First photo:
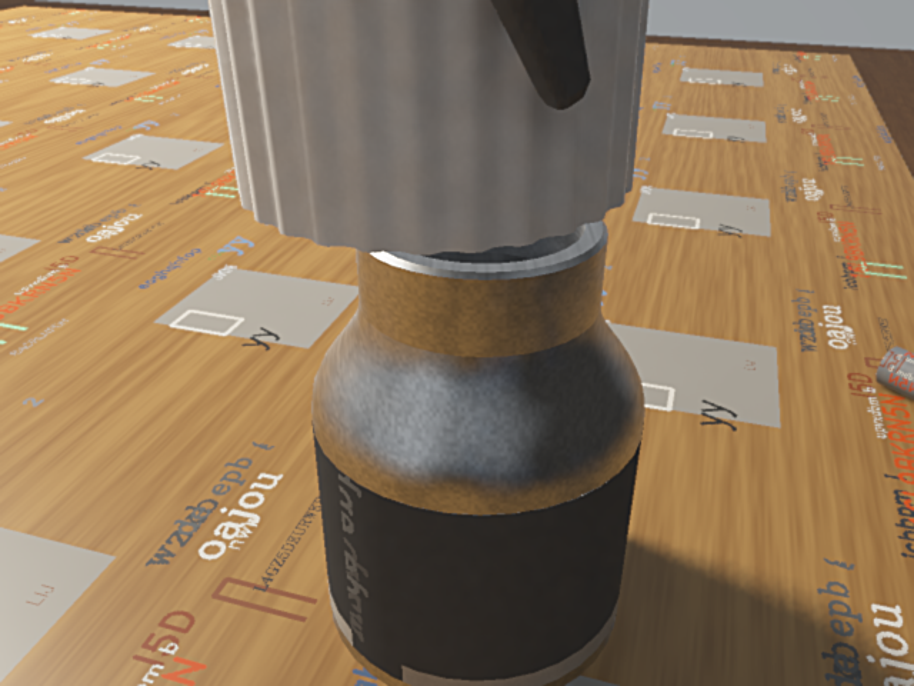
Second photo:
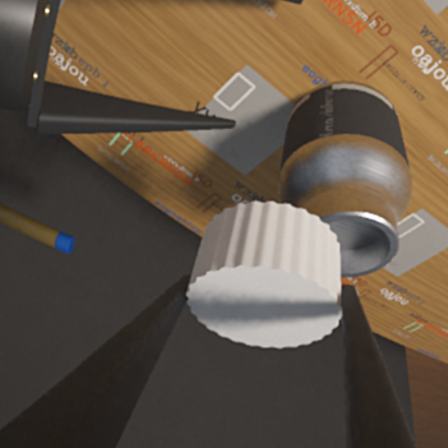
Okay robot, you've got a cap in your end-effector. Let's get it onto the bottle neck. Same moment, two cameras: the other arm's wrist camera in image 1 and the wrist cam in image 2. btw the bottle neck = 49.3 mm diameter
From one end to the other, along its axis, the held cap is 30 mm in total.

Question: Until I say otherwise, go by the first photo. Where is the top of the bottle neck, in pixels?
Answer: (481, 220)

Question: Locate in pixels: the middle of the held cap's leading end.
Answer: (436, 175)

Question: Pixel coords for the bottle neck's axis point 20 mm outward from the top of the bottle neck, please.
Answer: (483, 118)

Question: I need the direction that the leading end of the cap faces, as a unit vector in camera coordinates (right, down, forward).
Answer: [0.02, 0.86, 0.50]

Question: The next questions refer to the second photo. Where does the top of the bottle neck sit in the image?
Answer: (347, 249)

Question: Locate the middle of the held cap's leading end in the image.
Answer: (270, 250)

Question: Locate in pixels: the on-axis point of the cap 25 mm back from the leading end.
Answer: (264, 301)

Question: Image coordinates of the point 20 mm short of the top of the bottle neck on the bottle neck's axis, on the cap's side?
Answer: (348, 283)

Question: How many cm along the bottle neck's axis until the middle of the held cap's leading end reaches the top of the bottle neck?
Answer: 2.24 cm

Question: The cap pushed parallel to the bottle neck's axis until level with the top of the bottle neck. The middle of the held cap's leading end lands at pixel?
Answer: (276, 210)

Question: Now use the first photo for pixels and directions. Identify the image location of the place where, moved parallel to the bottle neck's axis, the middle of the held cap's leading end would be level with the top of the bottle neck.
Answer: (437, 316)

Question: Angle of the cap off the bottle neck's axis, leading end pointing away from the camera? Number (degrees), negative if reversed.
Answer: 0.3

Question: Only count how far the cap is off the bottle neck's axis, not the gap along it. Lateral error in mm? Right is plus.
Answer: -7.4 mm

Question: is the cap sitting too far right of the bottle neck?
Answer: no

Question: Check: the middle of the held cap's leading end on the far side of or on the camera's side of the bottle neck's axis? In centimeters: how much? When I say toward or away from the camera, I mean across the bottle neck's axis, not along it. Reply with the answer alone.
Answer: camera's side, 3.98 cm

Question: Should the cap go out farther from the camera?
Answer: Yes
